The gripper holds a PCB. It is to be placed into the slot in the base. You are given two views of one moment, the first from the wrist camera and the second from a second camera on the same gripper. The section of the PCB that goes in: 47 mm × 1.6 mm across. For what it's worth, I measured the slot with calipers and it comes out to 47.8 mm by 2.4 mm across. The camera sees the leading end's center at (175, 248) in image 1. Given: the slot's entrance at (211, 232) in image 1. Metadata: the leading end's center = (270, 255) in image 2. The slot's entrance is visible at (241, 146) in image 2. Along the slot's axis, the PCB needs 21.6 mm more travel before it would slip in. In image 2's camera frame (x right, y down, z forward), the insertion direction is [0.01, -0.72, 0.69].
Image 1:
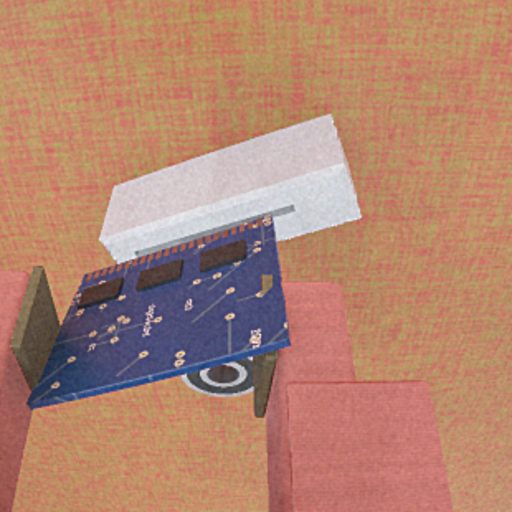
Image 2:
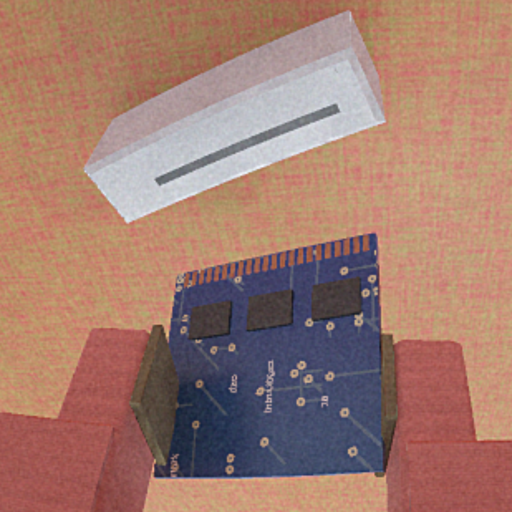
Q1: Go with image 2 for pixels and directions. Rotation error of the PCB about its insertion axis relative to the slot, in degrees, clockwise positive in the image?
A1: +2
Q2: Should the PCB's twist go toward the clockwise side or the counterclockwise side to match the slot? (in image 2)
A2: counterclockwise
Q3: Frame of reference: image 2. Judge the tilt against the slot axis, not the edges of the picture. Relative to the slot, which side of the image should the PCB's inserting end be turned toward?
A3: Right
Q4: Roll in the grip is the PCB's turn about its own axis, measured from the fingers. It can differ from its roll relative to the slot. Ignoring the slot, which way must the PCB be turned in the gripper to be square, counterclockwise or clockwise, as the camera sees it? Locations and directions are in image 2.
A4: It must be turned clockwise in the gripper.
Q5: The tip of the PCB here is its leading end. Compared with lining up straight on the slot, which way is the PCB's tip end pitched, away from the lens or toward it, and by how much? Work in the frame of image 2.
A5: Toward the lens, 16°
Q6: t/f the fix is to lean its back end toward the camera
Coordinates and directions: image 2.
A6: true
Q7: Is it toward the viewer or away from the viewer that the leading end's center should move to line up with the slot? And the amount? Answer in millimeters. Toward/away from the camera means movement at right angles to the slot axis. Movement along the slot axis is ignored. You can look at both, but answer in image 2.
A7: Toward, 12 mm
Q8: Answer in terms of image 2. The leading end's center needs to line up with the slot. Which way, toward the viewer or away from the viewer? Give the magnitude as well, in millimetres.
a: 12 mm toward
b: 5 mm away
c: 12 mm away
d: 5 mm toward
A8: a
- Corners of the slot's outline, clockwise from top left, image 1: (133, 252), (293, 204), (295, 211), (137, 257)
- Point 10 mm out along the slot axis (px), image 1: (209, 257)
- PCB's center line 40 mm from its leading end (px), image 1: (153, 356)
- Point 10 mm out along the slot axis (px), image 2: (235, 170)
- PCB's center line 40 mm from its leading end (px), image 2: (259, 443)
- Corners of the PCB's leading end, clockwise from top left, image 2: (178, 273), (373, 232), (375, 236), (182, 276)
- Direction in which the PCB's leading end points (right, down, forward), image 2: [0.01, -0.89, 0.46]
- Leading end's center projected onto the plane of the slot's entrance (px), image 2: (277, 194)
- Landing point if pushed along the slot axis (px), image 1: (182, 191)
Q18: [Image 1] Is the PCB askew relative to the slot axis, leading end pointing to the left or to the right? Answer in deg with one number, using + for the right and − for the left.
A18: 1
